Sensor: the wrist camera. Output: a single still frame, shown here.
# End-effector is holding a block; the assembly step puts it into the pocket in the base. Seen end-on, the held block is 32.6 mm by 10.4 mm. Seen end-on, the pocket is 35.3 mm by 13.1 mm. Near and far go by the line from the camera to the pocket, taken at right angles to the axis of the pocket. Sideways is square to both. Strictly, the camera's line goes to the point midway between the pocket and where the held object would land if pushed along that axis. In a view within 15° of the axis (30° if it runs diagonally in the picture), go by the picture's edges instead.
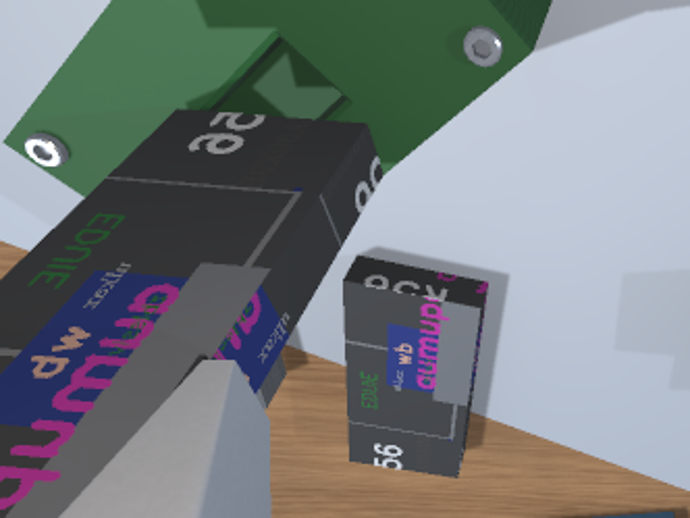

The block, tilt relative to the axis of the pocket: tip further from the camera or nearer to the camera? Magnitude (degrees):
7.7° nearer
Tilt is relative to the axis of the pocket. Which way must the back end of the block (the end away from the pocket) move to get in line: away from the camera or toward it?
Toward it
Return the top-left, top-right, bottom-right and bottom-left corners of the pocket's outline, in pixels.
(276, 38), (345, 101), (229, 208), (162, 158)
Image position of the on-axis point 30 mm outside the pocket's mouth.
(155, 226)
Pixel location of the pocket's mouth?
(251, 130)
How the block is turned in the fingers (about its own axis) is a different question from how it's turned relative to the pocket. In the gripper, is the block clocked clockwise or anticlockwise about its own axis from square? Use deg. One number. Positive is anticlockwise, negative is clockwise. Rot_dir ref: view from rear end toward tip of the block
-2.1
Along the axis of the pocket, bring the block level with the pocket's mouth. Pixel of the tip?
(288, 137)
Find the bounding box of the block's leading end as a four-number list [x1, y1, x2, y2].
[177, 108, 384, 174]
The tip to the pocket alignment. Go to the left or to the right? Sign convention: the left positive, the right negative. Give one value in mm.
4.7
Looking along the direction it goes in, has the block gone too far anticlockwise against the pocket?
No
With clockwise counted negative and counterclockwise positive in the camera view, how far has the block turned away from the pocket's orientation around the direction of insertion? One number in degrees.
-39.1°
